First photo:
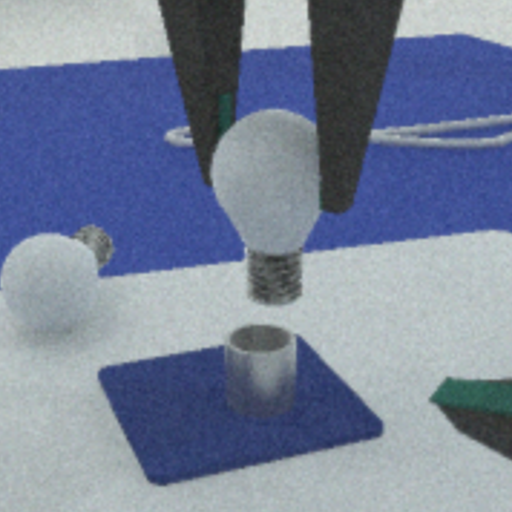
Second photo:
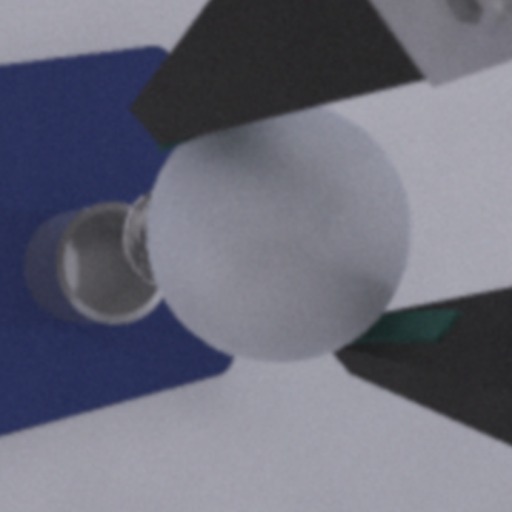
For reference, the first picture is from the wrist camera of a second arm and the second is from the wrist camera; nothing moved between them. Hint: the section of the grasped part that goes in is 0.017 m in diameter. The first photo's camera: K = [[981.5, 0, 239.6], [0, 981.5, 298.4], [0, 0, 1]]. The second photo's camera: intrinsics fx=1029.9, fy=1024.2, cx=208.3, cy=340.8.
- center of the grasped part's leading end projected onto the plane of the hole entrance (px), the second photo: (141, 241)
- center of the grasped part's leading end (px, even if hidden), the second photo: (168, 237)
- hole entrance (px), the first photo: (260, 338)
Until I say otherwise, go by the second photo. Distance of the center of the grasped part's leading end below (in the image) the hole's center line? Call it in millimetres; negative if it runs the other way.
-3.1
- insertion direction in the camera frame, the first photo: [0.01, 0.91, 0.41]
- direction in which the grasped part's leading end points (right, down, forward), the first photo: [0.02, 0.89, 0.45]
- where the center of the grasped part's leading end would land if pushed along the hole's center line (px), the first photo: (274, 331)
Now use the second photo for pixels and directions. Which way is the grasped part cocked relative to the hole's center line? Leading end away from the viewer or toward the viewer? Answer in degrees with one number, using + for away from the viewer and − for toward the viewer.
1
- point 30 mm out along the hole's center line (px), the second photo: (186, 255)
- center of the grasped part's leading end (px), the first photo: (274, 294)
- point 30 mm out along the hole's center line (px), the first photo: (259, 243)
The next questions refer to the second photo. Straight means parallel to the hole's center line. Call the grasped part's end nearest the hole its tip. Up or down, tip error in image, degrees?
Up 2°
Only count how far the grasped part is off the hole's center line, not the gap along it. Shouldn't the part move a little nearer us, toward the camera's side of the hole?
Yes
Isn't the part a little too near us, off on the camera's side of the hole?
No
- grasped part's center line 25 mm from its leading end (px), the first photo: (273, 215)
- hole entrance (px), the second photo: (115, 263)
